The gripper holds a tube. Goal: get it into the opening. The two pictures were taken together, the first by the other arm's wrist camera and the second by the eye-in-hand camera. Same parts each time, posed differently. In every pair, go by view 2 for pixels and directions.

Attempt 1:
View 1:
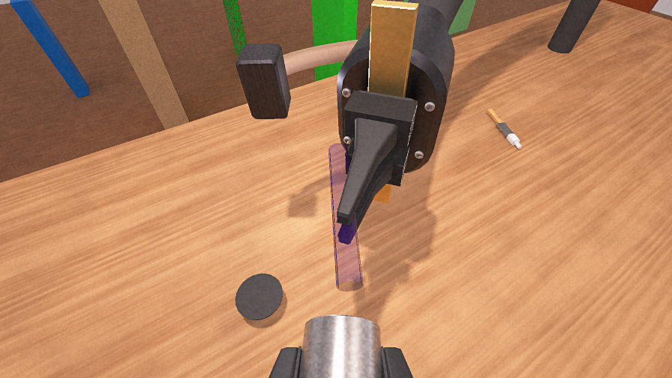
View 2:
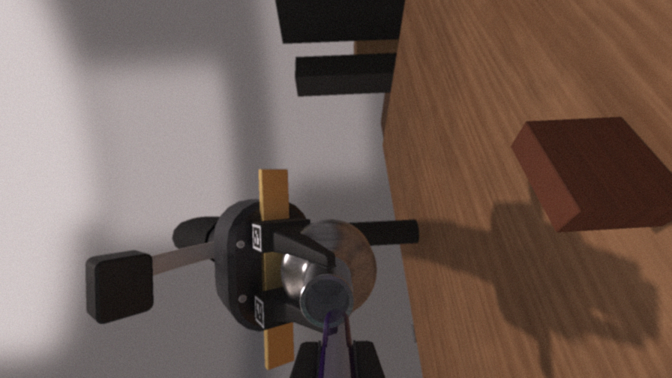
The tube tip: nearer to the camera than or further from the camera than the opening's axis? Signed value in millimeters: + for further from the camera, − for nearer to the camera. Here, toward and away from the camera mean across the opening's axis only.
1.8
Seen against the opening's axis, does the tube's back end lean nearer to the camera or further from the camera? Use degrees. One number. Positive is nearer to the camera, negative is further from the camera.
7
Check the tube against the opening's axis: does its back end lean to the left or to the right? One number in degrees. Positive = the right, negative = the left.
0
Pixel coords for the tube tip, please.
(336, 322)

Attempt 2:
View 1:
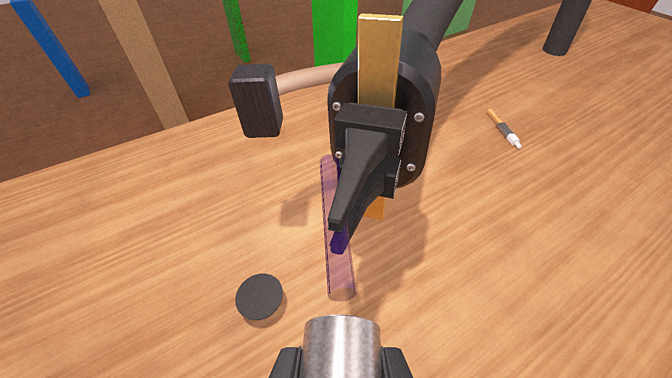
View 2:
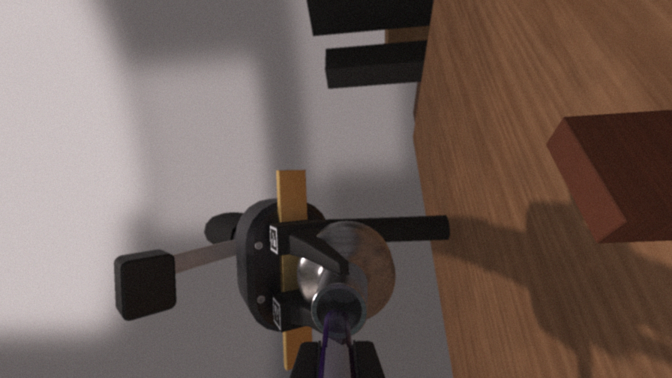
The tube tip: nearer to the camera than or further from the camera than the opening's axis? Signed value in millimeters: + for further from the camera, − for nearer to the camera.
-0.6
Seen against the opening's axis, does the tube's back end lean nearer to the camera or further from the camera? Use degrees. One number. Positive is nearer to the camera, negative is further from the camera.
9
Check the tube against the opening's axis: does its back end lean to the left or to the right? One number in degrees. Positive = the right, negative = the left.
4
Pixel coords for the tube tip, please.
(336, 322)

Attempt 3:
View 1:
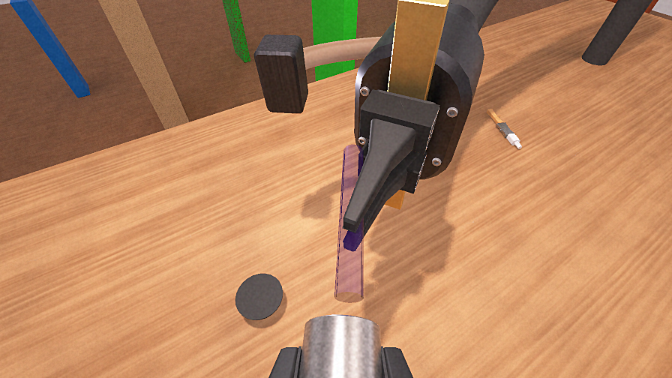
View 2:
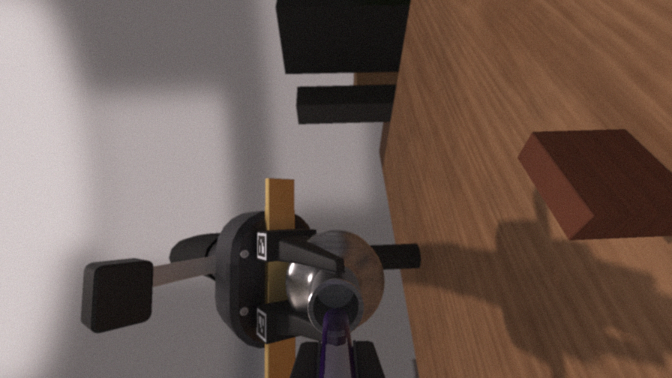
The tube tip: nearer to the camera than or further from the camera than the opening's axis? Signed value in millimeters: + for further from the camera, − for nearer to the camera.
1.7
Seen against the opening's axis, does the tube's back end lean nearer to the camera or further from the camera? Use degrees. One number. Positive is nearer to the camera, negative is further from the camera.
0
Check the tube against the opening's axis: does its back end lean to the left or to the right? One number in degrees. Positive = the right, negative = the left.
0
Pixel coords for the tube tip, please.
(335, 320)

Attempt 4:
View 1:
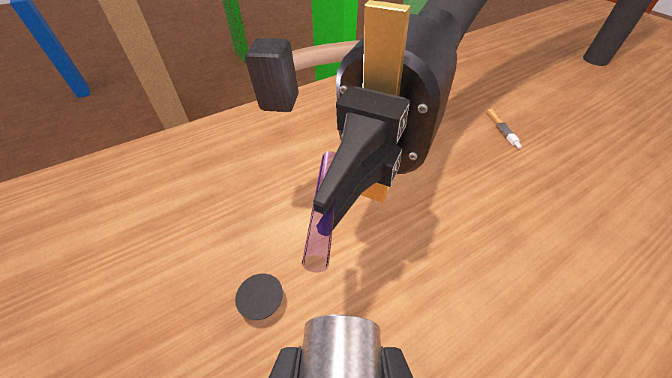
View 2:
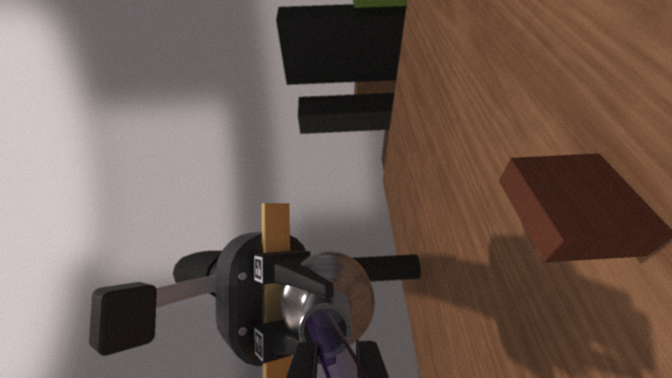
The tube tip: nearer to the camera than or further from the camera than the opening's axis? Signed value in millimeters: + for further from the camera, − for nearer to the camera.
-10.9
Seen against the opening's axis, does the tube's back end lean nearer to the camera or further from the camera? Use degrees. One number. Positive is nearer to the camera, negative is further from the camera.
2
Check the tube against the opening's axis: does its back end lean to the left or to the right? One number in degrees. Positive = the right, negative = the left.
12
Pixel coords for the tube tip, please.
(320, 322)

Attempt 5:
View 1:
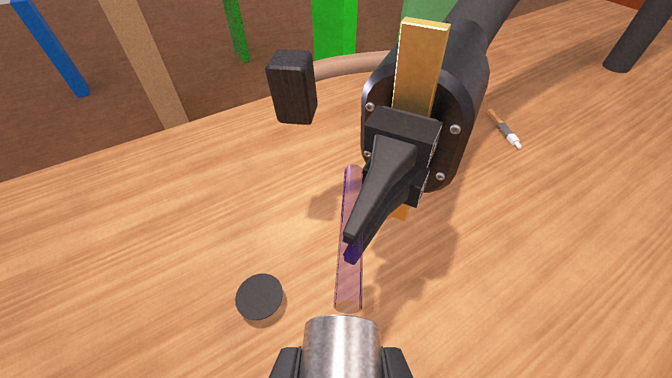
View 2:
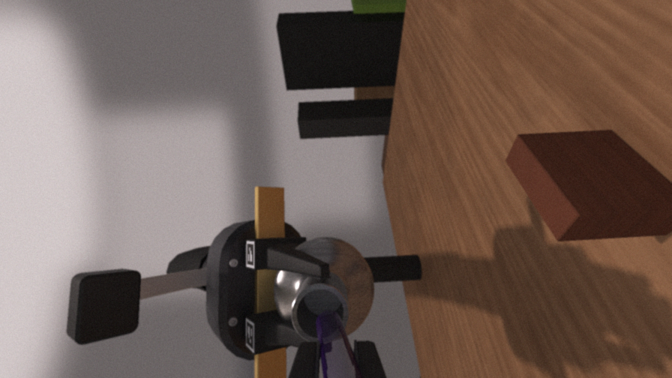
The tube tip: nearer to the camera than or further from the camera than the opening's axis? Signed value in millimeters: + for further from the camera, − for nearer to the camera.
0.9
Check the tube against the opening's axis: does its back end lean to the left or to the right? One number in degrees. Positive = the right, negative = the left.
6
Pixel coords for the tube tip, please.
(328, 323)

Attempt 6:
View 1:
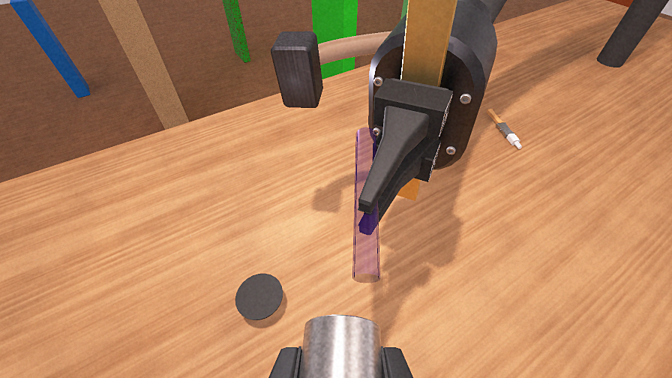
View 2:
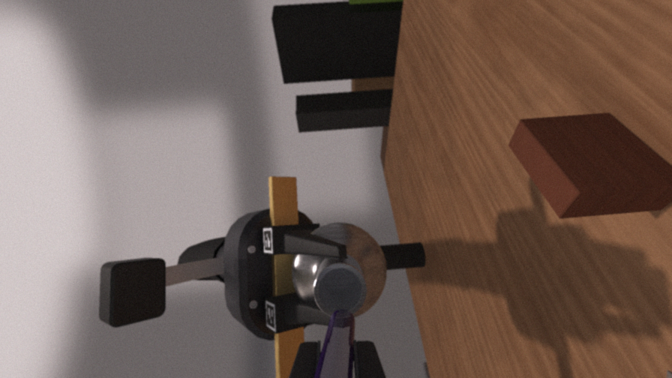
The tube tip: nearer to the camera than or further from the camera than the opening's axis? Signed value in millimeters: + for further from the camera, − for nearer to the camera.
7.9
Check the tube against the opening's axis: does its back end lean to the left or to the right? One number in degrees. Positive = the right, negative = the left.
-5
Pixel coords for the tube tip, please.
(342, 321)
